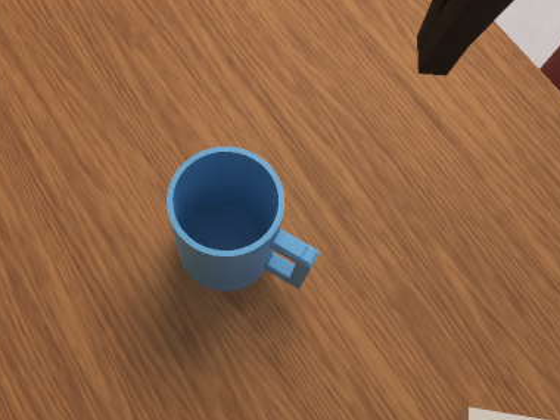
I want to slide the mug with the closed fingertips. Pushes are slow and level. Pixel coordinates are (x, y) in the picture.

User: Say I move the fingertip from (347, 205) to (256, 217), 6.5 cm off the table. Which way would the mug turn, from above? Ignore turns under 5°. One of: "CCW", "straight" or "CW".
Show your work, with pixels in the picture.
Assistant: In the picture, it goes mostly left.
The center of mass is at (233, 232). Projected to the push's height, it's at (234, 219).
The push's line passes through the center of mass.
Pushing left, through the center of mass, slides it with almost no turn.
Answer: straight
